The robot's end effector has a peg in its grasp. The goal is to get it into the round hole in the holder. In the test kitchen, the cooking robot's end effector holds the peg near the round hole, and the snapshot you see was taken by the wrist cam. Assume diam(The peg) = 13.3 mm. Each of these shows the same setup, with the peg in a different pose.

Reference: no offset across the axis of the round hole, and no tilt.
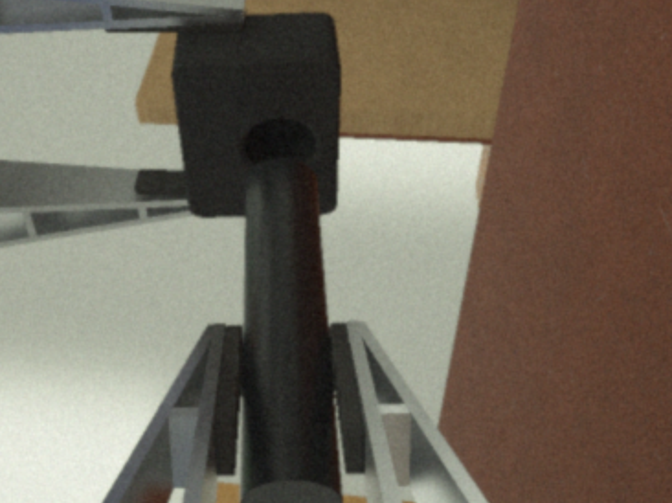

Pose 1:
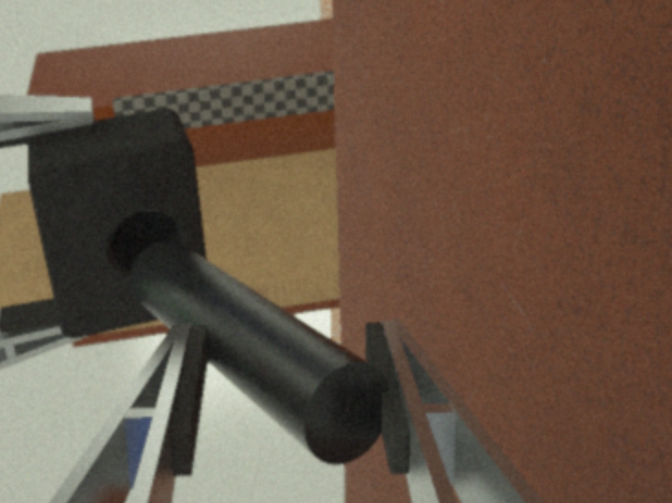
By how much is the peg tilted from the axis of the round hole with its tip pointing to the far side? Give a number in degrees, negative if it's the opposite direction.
12.3

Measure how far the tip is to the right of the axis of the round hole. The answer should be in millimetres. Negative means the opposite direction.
2

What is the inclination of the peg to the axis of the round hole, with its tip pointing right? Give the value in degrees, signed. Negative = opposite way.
-17.1

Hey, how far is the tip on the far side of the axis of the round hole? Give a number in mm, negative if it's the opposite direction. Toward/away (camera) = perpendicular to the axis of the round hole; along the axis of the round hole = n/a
3
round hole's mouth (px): (146, 244)
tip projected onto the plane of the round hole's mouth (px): (157, 252)

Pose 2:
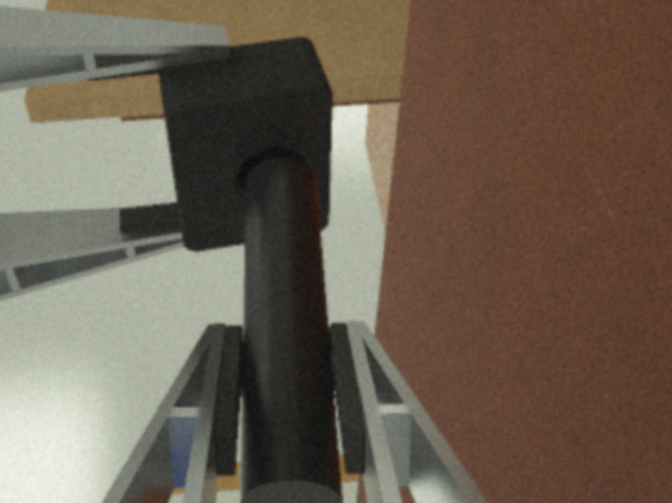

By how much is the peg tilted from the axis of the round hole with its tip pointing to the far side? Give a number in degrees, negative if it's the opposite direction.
3.8

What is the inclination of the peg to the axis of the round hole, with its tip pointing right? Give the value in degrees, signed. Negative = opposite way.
9.6

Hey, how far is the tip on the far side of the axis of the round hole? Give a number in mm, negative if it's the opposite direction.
-5
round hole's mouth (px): (274, 176)
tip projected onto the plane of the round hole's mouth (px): (274, 159)

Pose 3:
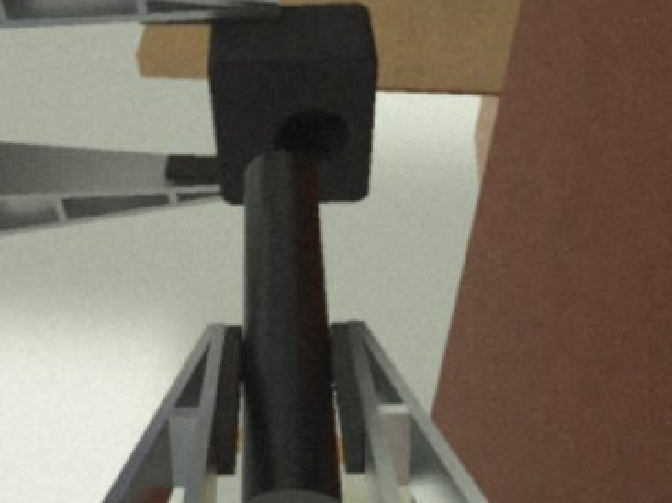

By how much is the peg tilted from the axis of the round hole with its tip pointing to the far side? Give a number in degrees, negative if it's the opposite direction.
0.0

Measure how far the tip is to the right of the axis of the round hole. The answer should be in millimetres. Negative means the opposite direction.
-7

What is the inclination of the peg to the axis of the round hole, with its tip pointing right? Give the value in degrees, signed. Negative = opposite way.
0.0

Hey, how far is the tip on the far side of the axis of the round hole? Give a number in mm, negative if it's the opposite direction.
-2
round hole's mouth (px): (314, 139)
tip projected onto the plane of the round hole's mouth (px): (279, 133)

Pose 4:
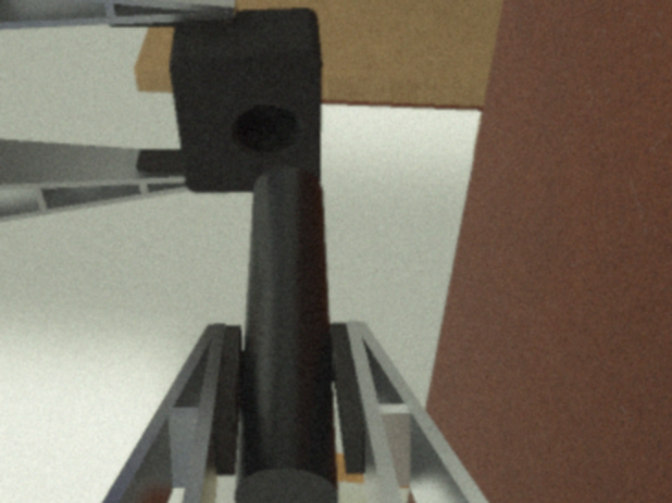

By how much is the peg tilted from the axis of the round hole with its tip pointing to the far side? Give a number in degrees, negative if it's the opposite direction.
6.5

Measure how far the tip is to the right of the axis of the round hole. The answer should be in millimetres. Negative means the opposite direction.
4

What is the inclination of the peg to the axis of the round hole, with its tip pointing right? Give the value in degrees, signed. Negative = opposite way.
1.8

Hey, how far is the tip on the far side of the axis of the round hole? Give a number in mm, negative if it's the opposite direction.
-6
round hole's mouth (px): (268, 132)
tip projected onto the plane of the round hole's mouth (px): (284, 108)

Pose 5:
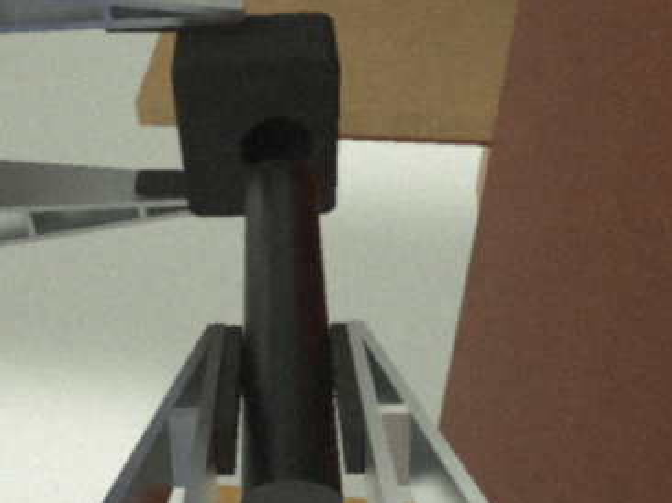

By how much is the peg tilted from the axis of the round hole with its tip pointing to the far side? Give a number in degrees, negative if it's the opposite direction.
0.0

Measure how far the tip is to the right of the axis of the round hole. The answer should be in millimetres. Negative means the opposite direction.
0

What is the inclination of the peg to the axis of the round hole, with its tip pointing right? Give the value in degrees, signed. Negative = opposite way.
0.0

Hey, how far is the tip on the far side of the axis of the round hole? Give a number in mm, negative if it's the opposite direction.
0
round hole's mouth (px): (279, 148)
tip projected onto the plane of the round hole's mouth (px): (280, 148)

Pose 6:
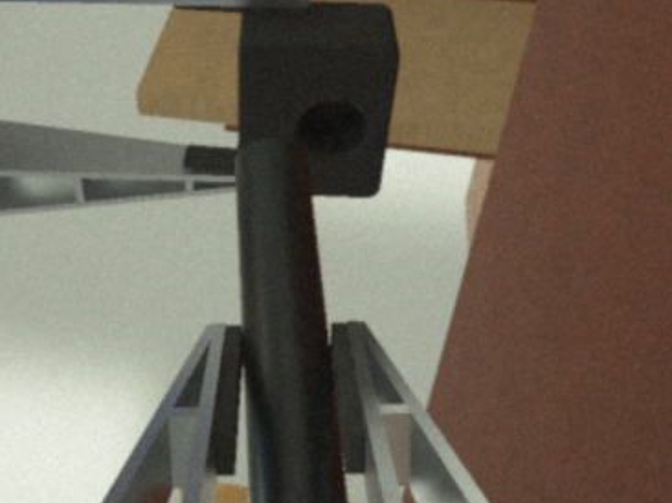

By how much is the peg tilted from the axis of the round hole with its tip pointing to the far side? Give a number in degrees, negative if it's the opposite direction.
-10.8

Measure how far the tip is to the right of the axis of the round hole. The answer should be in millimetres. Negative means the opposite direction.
-12

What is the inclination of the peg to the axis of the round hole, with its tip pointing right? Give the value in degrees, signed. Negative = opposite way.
-4.6

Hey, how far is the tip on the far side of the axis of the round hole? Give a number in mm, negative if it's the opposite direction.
-9
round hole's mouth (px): (332, 131)
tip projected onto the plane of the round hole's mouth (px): (273, 97)

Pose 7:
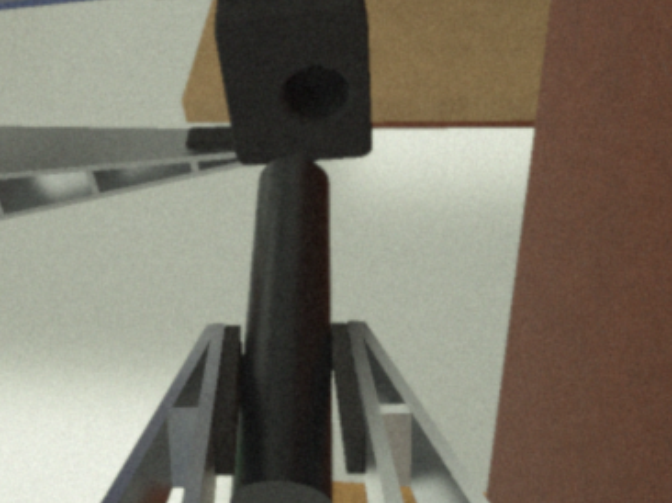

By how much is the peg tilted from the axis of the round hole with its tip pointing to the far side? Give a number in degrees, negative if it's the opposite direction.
-0.2

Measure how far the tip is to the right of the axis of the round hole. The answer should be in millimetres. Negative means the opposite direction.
-5

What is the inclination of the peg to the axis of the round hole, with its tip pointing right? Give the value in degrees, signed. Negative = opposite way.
2.7

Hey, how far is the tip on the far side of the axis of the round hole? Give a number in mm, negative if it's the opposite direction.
-2
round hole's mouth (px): (316, 95)
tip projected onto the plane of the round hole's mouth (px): (291, 91)
